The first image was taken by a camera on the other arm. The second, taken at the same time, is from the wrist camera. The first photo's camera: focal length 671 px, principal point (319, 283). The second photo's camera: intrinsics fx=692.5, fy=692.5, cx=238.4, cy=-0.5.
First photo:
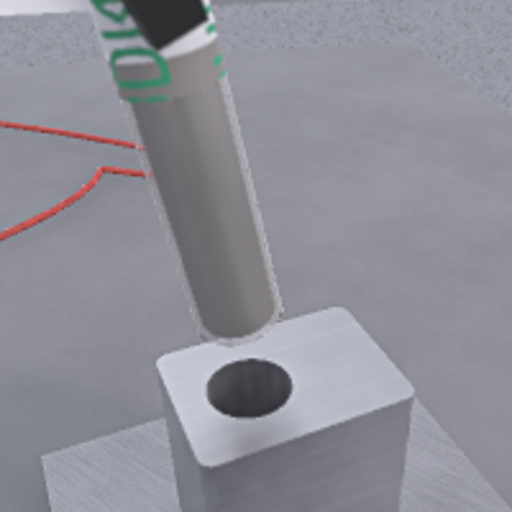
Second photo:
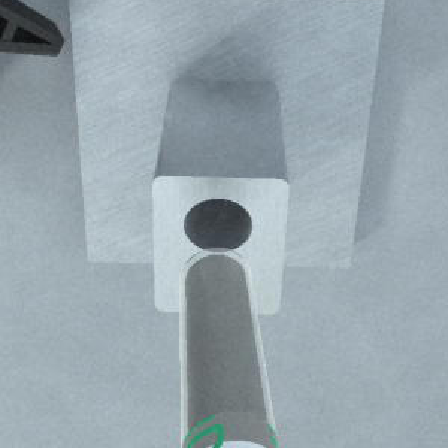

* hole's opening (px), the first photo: (249, 387)
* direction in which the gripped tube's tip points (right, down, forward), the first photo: [0.16, 0.82, 0.55]
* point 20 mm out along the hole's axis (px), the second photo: (215, 292)
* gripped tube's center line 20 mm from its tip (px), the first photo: (212, 221)
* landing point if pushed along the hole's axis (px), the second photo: (217, 223)
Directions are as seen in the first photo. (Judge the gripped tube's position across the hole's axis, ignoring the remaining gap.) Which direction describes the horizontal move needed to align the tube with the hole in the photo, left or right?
Right
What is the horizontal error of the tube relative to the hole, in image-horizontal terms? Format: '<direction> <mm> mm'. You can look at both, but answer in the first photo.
left 0.8 mm
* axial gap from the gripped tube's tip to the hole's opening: 16.1 mm
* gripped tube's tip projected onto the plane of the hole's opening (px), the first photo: (245, 389)
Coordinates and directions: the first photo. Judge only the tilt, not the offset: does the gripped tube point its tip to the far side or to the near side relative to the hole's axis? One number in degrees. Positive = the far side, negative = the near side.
-1.7
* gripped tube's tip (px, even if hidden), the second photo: (215, 275)
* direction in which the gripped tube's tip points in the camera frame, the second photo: [-0.09, -0.26, 0.96]
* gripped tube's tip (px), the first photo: (240, 321)
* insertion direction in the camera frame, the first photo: [-0.01, 0.83, 0.56]
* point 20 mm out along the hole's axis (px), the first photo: (243, 301)
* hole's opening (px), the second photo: (218, 225)
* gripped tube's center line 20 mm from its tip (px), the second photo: (221, 344)
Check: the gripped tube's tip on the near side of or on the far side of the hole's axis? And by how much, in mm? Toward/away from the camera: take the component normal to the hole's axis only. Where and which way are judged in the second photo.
near side, 0.9 mm
